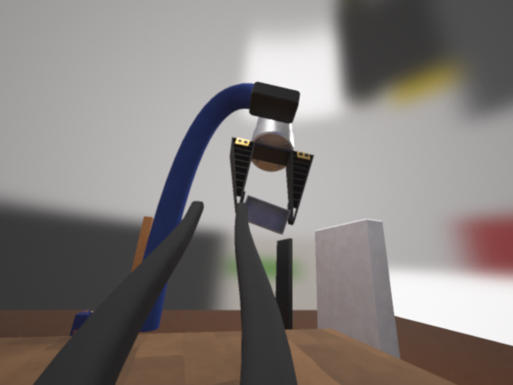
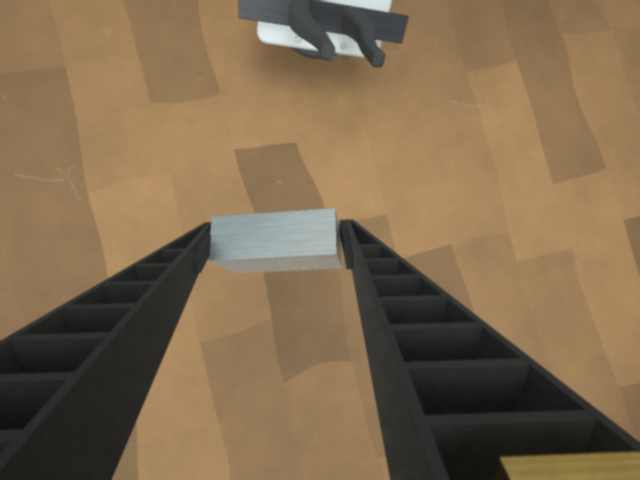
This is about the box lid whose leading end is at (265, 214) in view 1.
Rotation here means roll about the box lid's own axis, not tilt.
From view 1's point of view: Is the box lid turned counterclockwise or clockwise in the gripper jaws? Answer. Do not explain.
clockwise
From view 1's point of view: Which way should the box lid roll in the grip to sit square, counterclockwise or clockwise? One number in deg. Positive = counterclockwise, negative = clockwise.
9
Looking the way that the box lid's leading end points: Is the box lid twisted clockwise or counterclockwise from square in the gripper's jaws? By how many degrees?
counterclockwise, 9°
